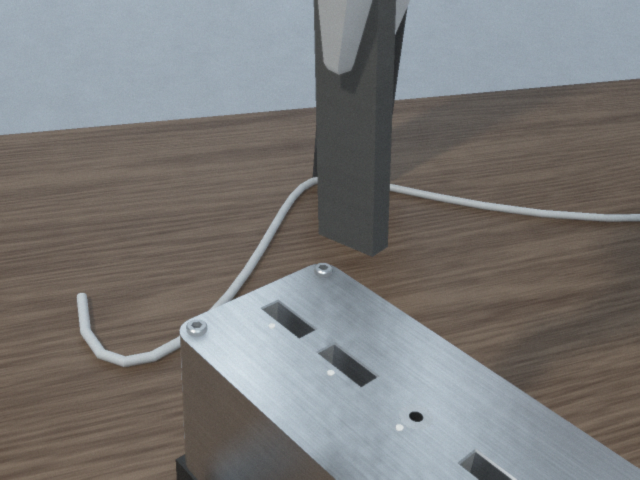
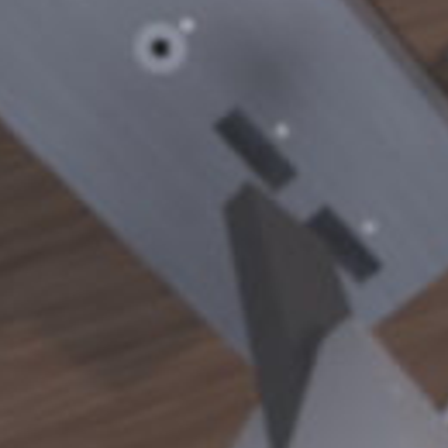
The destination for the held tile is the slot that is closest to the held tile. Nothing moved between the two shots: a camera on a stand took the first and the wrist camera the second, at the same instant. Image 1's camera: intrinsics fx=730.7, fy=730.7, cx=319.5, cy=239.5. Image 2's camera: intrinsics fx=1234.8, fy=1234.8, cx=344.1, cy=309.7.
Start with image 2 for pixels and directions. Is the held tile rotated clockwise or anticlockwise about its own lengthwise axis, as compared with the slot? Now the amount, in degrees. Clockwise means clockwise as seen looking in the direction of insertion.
6° anticlockwise
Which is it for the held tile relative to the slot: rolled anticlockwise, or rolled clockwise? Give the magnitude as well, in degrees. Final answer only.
6° anticlockwise
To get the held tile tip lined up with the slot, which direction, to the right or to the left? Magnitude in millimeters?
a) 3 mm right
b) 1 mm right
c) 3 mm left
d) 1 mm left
c
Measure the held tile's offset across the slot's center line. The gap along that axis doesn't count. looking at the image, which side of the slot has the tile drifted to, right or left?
right
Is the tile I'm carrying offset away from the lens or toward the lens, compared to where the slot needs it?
It's offset toward the lens.
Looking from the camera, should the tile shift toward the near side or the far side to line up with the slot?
Far side
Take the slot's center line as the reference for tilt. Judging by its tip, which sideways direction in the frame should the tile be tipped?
Right
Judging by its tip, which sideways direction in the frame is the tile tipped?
Left
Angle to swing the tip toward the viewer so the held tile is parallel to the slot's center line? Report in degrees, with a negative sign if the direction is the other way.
-2
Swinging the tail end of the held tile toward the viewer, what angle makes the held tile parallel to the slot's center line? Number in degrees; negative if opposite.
2
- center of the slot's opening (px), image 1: x=347, y=363
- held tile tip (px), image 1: x=352, y=241
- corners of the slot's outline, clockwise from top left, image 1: x=318, y=352, x=334, y=343, x=377, y=375, x=361, y=385
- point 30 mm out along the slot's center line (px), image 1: x=357, y=278
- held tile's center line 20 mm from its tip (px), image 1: x=353, y=169
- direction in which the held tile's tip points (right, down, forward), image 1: [0.02, 0.86, 0.50]
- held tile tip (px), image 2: x=276, y=225
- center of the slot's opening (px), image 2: x=255, y=151
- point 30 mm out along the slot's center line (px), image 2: x=258, y=208
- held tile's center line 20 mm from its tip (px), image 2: x=291, y=280
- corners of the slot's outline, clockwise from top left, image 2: x=211, y=128, x=237, y=106, x=299, y=174, x=273, y=195
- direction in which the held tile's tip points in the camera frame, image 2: [-0.16, -0.46, 0.87]
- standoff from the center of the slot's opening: 43 mm
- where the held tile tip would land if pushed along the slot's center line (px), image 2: x=269, y=140
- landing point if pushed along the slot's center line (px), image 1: x=338, y=368
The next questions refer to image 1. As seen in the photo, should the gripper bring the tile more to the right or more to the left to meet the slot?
It should bring it more to the right.
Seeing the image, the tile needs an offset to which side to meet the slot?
The right
